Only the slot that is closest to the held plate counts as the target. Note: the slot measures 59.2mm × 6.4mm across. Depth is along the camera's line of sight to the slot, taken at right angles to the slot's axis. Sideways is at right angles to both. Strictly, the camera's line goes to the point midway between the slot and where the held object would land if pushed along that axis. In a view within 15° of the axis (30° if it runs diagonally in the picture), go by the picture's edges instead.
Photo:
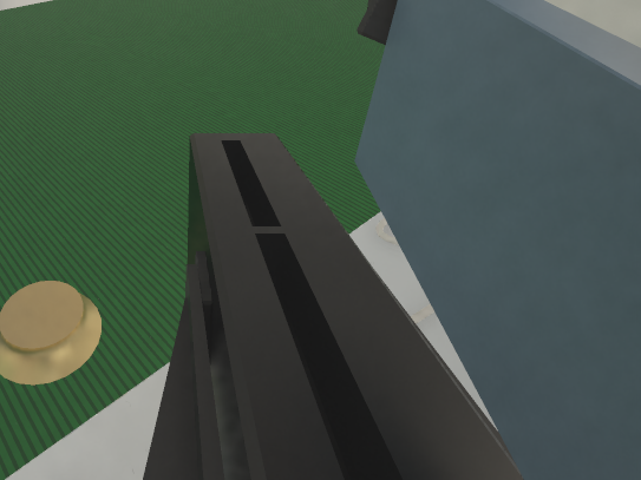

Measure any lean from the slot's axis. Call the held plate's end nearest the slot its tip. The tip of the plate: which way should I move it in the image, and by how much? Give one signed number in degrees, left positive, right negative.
-7°
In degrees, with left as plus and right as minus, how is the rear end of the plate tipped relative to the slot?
-7°
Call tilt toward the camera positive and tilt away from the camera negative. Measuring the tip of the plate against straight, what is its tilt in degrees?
-13°
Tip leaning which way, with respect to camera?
Away from the camera.
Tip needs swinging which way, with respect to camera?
Toward the camera.
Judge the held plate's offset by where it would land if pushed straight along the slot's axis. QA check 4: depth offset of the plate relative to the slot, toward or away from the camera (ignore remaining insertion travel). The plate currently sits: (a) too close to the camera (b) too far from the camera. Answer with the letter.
a
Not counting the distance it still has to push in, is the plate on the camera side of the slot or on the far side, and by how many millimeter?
On the camera side, 2 mm.
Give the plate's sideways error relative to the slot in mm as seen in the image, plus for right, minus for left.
+17 mm
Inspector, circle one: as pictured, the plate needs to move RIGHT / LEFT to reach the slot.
Left
